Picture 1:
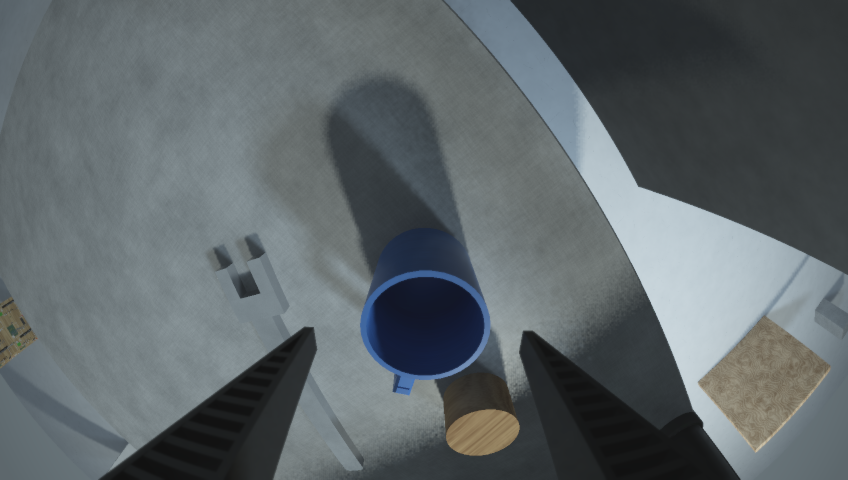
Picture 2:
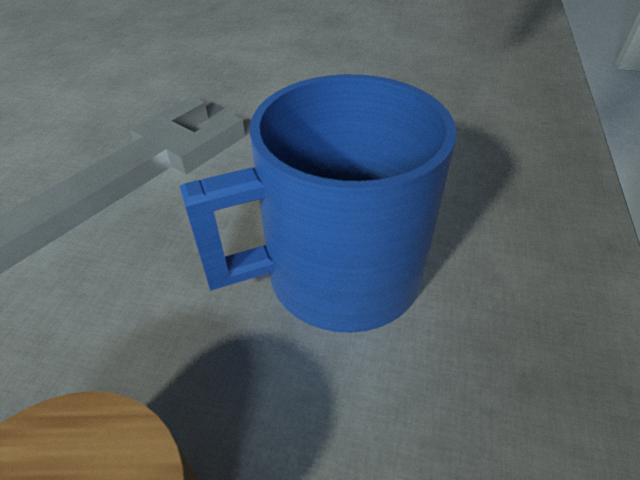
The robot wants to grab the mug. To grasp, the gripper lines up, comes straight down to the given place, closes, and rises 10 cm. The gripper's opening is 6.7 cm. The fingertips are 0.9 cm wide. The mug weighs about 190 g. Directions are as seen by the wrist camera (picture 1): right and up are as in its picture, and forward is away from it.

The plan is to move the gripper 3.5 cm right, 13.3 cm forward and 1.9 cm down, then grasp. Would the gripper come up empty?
No.

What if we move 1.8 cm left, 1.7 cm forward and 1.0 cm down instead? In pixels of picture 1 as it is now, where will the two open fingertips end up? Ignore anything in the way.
(286, 348) and (460, 356)

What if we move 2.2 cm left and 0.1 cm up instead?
(255, 331) and (453, 342)
